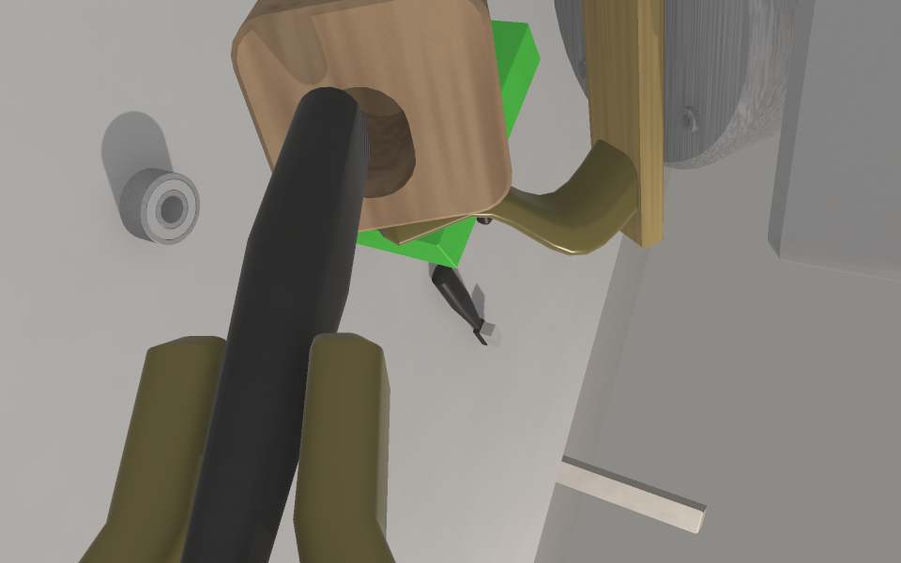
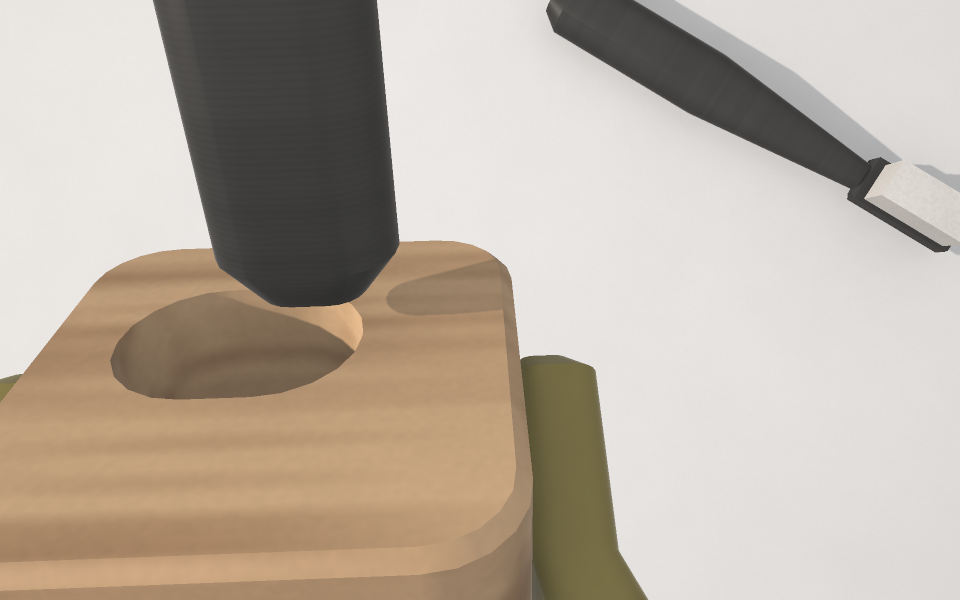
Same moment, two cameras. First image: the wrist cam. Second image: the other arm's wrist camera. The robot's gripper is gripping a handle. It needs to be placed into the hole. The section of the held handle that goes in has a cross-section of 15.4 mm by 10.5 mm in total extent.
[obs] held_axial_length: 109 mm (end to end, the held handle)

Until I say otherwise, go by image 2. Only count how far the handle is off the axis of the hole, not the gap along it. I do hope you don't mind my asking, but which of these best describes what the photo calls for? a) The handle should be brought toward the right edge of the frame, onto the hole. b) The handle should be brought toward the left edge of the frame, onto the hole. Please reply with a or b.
b
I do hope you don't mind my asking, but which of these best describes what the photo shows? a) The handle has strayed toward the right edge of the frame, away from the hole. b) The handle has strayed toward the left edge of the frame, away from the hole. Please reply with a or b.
a
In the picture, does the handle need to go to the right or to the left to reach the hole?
It needs to go to the left.
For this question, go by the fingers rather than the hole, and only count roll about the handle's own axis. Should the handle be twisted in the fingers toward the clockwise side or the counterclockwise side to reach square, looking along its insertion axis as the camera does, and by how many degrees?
the clockwise side, 9 degrees
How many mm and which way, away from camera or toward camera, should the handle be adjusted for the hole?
1 mm toward the camera.
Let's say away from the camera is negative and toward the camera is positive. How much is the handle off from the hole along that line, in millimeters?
-1 mm
